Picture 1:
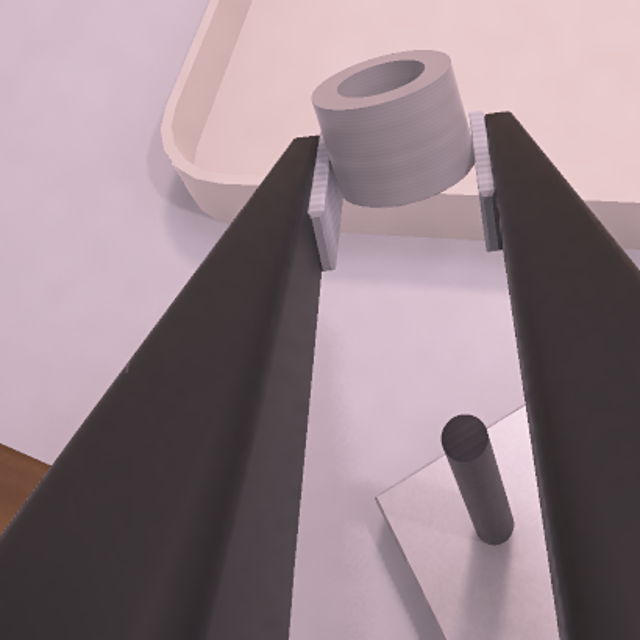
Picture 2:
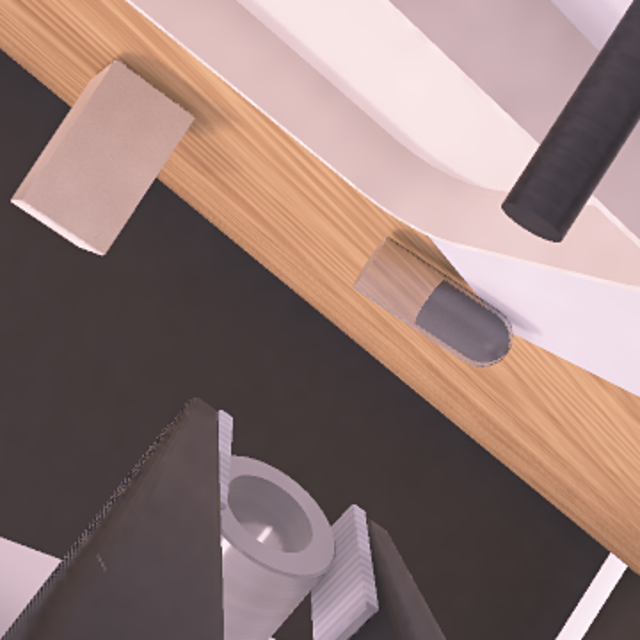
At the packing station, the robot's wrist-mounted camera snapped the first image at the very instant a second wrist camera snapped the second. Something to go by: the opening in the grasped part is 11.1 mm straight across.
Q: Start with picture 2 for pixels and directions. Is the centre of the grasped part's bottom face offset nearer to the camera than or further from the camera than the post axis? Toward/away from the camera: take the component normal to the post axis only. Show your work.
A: Picture 2: leading end at (269, 513), post at (531, 222)
Picture 1: leading end at (408, 173), post at (464, 437)
Let g be the gap along the axis, d the offset away from picture 2's camera, and s the offset to the right in picture 2
s ≈ -6.3 mm
In picture 2 it looks 40.7 mm out along the axis: 0.97 g + 0.26 d + 0.01 s = 40.7
In picture 1 it looks 30.8 mm out along the axis: 0.38 g + 0.92 d - 0.11 s = 30.8
Solving: g = 37.4 mm, d = 17.3 mm
So: further

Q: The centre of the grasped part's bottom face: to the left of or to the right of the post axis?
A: left

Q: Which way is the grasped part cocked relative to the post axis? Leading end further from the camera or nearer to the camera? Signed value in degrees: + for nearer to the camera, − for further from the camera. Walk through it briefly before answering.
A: If it were straight, the grasped part would be seen about 94° from end-on
It's seen about 123° from end-on
Its back end leans 123 - 94 = 29° further from the camera, so its leading end points nearer to the camera
So: 29

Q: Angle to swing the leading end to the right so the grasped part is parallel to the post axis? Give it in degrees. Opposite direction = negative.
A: -5
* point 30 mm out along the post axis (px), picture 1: (430, 339)
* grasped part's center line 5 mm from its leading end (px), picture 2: (246, 542)
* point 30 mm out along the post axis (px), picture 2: (358, 491)
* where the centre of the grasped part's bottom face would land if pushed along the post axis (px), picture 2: (455, 225)
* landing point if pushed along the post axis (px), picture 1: (451, 315)
